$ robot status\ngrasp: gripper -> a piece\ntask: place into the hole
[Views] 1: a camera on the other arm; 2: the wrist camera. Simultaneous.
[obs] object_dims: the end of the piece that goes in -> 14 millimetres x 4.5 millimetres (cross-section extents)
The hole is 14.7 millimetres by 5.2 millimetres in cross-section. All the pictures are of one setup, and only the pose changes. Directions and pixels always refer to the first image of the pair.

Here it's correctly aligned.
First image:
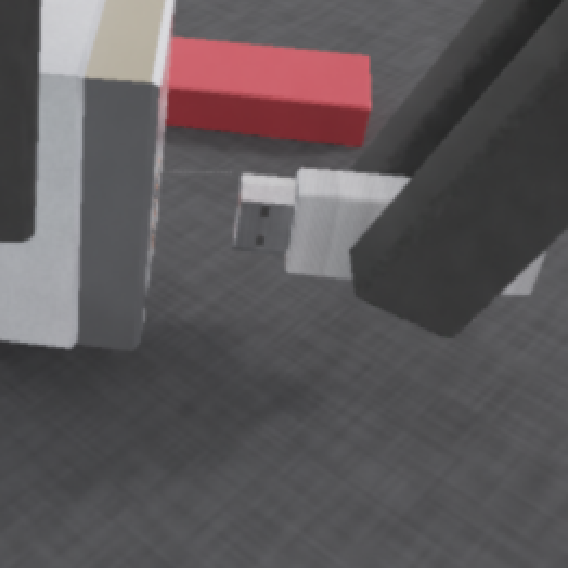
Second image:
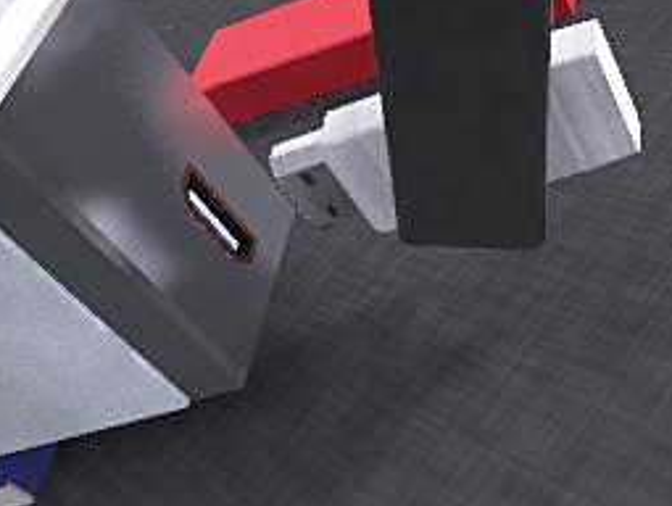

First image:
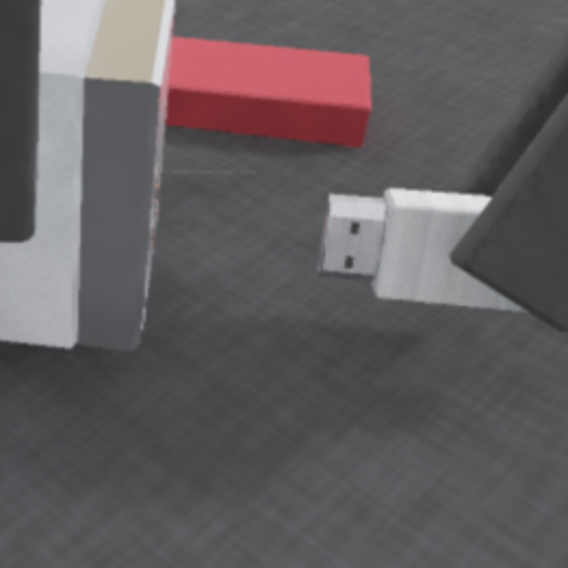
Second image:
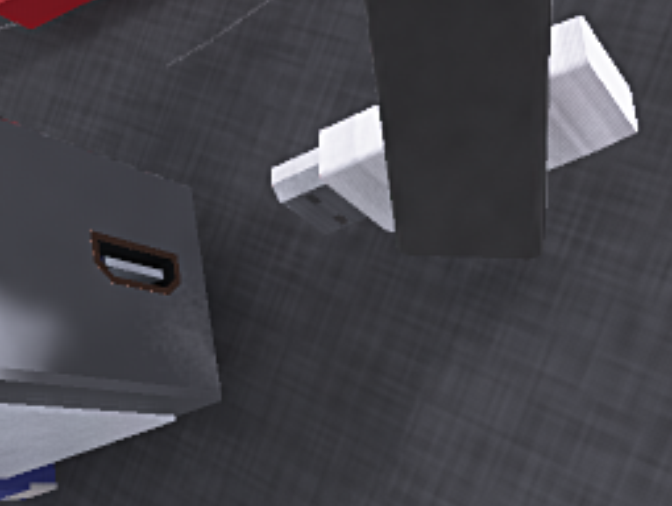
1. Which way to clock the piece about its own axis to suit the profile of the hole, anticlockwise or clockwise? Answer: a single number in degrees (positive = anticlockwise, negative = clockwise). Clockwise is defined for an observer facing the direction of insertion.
15
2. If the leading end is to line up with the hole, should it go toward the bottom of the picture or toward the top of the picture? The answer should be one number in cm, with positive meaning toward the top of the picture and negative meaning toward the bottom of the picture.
0.23
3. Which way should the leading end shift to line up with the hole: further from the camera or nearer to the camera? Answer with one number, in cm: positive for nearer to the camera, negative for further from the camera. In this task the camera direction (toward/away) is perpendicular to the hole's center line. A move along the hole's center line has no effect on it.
0.17
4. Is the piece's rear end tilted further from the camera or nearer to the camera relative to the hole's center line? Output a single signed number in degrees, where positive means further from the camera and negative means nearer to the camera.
0

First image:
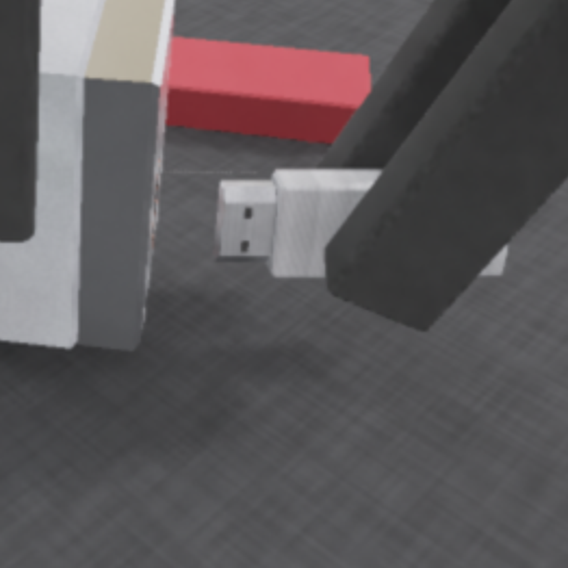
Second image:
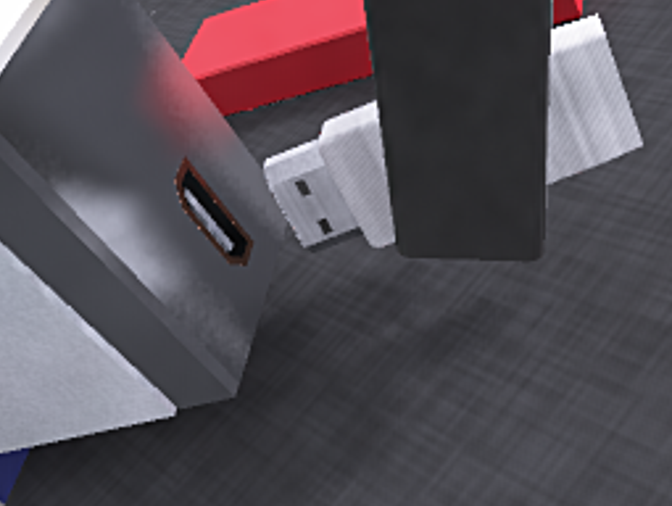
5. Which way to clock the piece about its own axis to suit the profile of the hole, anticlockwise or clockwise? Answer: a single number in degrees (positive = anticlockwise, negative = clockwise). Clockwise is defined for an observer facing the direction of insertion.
12
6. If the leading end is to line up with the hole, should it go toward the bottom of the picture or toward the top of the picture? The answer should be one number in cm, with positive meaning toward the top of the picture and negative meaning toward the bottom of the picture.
0.16
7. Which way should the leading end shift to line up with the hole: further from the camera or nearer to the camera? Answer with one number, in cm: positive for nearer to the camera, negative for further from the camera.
0.09
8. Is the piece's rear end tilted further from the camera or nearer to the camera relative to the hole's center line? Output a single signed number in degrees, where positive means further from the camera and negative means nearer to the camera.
9

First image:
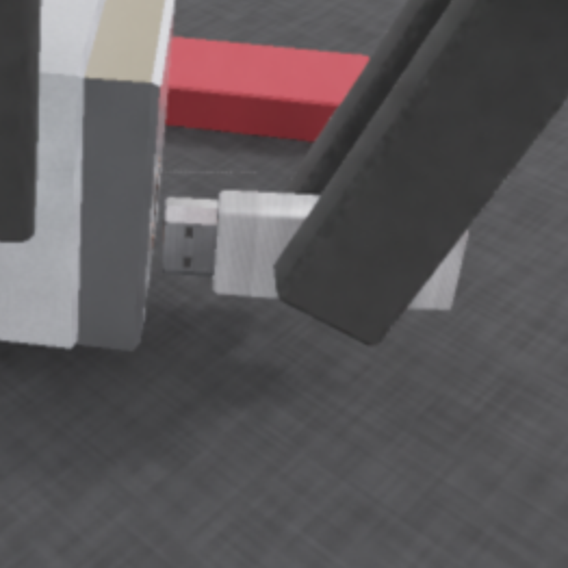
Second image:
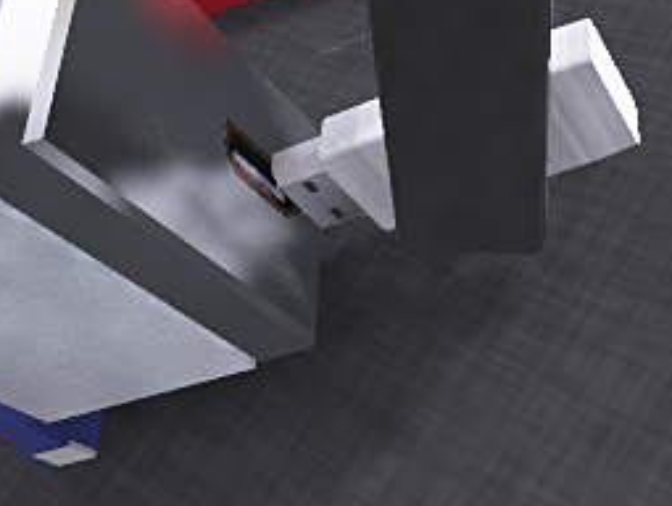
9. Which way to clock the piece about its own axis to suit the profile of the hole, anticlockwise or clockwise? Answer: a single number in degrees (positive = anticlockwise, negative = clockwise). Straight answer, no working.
5
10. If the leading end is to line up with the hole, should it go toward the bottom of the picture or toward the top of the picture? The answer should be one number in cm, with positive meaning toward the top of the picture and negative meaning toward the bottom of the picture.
0.51
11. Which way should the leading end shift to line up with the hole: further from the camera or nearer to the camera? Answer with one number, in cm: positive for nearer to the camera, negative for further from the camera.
0.33
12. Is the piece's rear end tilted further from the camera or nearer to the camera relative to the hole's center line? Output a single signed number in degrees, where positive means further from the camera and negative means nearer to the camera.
-1
